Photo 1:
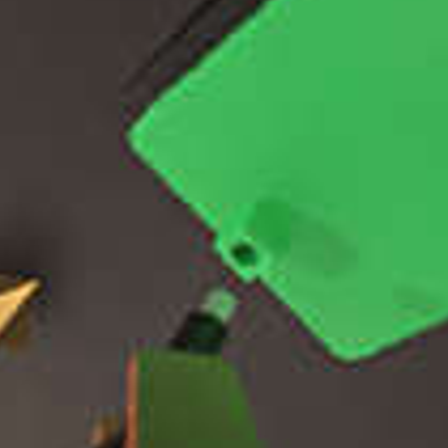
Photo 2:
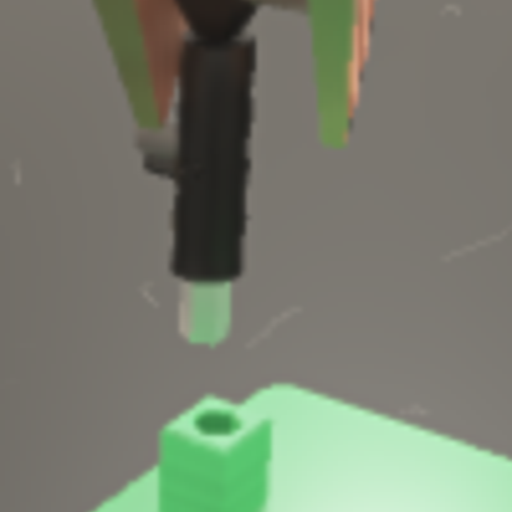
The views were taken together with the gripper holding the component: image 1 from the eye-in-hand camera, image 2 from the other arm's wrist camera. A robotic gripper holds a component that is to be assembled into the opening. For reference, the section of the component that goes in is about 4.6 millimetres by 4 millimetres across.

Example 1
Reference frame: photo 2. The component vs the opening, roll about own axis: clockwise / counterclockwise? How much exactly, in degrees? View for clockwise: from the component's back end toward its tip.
Hard to tell from this view: probably between 28.0° clockwise and 7.0° counterclockwise. A closer look or another angle would help.
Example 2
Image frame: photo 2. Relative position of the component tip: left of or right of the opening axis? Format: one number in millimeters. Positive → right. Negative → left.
-2
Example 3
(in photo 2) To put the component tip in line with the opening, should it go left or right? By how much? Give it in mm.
right, 2 mm
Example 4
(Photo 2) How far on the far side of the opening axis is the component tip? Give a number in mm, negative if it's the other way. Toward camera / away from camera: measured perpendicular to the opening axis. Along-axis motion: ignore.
-1
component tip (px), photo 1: (223, 300)
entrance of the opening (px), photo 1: (244, 255)
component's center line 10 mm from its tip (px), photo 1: (198, 340)
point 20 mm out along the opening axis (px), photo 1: (197, 332)
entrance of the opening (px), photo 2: (217, 422)
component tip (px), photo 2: (203, 334)
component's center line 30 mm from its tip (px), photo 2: (218, 31)
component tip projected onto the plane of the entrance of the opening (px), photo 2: (199, 424)
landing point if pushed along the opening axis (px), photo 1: (245, 264)
